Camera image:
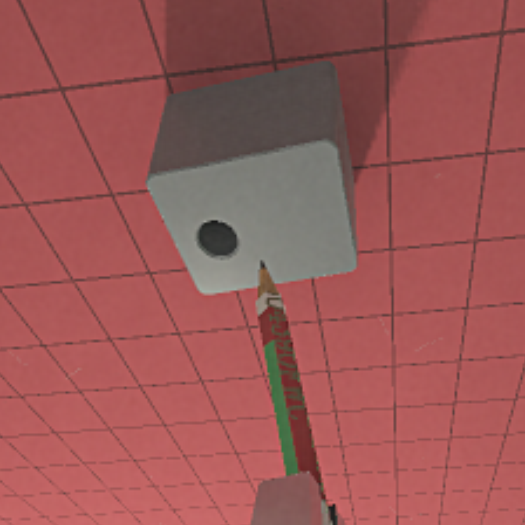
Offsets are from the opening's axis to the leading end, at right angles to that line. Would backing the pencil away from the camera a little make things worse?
No
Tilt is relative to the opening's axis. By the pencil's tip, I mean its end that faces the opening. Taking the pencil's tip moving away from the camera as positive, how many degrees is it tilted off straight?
6°
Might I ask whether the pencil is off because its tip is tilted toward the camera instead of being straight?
No
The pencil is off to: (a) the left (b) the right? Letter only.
b
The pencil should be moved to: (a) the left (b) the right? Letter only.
a
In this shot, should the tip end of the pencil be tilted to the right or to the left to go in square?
It should be tilted to the right.
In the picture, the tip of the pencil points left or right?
left
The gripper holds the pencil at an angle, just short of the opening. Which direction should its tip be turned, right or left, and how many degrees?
Right, 9 degrees
